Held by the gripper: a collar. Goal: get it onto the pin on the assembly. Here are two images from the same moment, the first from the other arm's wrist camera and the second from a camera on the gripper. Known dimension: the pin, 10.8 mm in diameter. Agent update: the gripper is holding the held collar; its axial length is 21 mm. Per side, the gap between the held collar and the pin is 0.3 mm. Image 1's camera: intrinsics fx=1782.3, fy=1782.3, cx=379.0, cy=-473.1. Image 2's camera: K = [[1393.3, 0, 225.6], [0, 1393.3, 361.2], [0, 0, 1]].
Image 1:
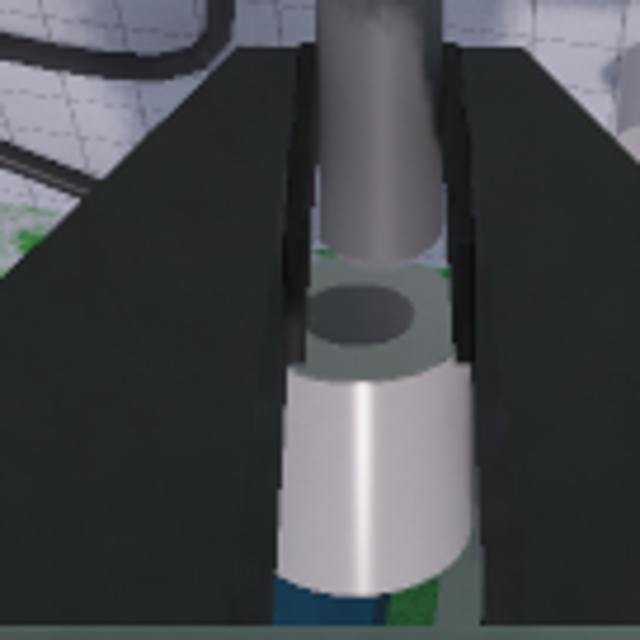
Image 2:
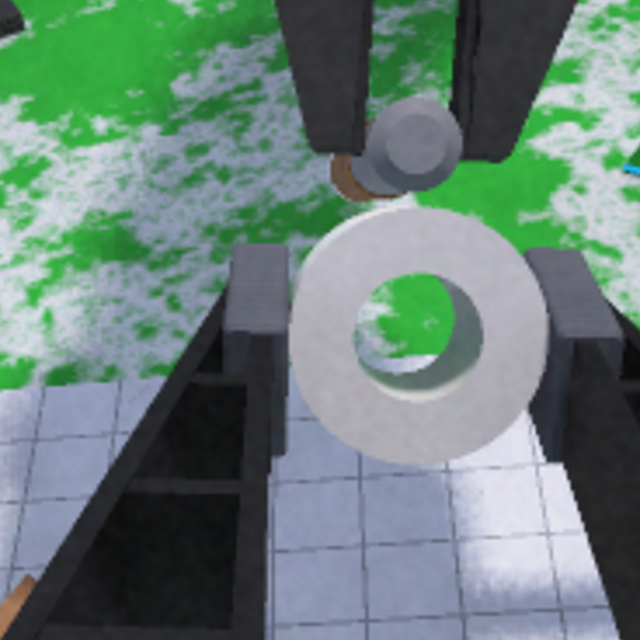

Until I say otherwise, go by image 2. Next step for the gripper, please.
Move the collar 3.1 mm right and 18.5 mm up in the image. Then slide it straight on.
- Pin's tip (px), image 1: (379,251)
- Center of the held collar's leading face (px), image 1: (357,313)
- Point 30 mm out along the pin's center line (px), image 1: (379,575)
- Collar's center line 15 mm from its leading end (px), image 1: (357,458)
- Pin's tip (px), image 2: (416,144)
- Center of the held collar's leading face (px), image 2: (398,318)
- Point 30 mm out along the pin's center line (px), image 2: (447,129)
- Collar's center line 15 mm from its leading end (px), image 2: (412,331)
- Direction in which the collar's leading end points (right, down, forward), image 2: [0.04, -0.11, 0.99]
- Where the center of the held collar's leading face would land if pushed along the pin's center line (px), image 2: (386,307)
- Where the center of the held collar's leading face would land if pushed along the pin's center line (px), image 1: (357,154)
